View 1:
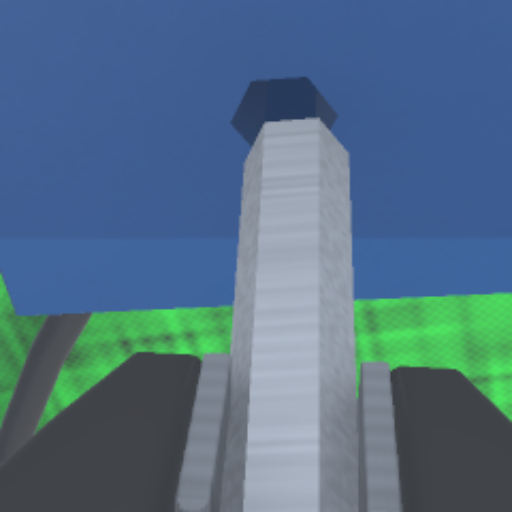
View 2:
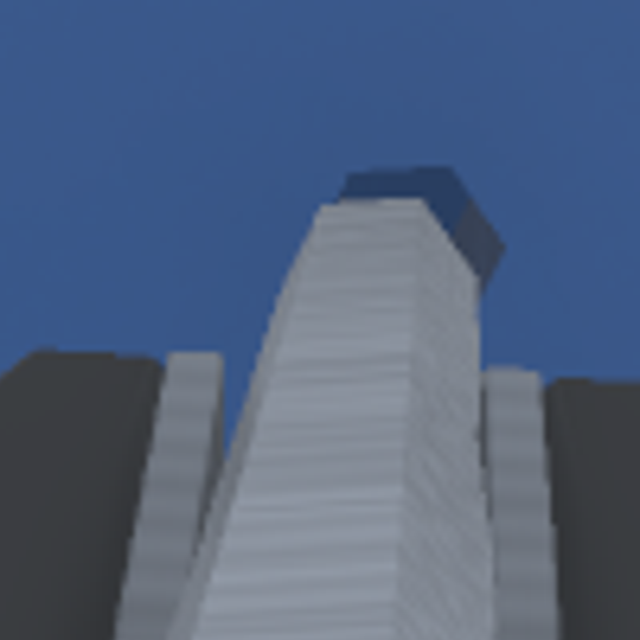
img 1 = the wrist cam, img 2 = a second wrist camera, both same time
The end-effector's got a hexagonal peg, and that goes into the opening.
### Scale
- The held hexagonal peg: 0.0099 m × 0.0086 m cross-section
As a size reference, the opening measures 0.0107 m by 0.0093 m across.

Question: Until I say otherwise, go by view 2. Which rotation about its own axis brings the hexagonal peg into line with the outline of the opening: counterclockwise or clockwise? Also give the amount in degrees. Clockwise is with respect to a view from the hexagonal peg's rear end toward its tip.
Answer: Clockwise, 1°
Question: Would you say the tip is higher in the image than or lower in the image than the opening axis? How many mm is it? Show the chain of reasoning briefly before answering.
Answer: Tip at [378, 283], opening at [406, 254]
Gap along the axis ≈ 6.6 mm
Pushed straight in, it lands at [379, 258]
Its miss has a component of 3.9 px down in the image
Scale that way ≈ 18.34 px/mm
Offset = 3.9 / 18.34 = 0.2 mm
Final answer: Lower, 0.2 mm
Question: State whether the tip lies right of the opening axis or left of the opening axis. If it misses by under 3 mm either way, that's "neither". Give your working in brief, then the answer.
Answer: Tip at [378, 283], opening at [406, 254]
Gap along the axis ≈ 6.6 mm
Pushed straight in, it lands at [379, 258]
Its miss has a component of 26.3 px left
Scale that way ≈ 18.69 px/mm
Offset = 26.3 / 18.69 = 1.4 mm
Final answer: neither
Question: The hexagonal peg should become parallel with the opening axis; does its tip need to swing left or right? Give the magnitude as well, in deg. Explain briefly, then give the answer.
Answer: Tip at [378, 283]
30 mm back along its center line: [355, 449]
If it were straight, that would be at [366, 448]
The difference has a component of 11.1 px left
At about 26.37 px/mm, that's 11.1 / 26.37 = 0.4 mm
Its rear end leans asin(0.4 / 30) = 1° that way, so its tip points right
Final answer: Left, 1°
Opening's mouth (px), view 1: [283, 119]
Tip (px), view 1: [296, 157]
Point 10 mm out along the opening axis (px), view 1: [280, 181]
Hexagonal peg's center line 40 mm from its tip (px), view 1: [288, 502]
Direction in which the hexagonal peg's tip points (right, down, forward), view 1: [0.04, -0.71, 0.70]
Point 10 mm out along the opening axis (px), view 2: [405, 294]
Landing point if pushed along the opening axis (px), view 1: [298, 117]
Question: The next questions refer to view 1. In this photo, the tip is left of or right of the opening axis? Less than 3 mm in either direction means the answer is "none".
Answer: none
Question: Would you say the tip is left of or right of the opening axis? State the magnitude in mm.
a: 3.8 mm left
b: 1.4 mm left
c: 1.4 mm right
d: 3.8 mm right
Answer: c
